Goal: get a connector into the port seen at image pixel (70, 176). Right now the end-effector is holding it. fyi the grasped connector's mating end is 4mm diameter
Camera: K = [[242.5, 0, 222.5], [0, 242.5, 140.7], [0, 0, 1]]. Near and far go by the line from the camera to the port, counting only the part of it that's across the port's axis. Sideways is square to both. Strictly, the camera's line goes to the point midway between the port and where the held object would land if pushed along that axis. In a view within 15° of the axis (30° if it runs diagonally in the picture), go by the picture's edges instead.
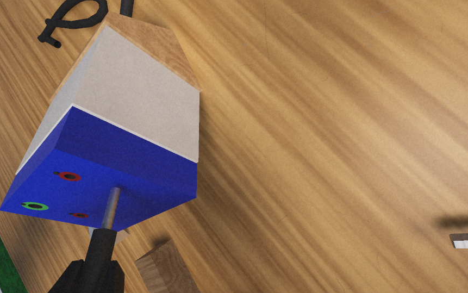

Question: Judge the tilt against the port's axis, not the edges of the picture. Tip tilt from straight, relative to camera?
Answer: 3° toward the camera.
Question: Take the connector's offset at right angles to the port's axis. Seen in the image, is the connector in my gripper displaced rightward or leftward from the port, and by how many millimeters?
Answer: Rightward, 17.9 mm
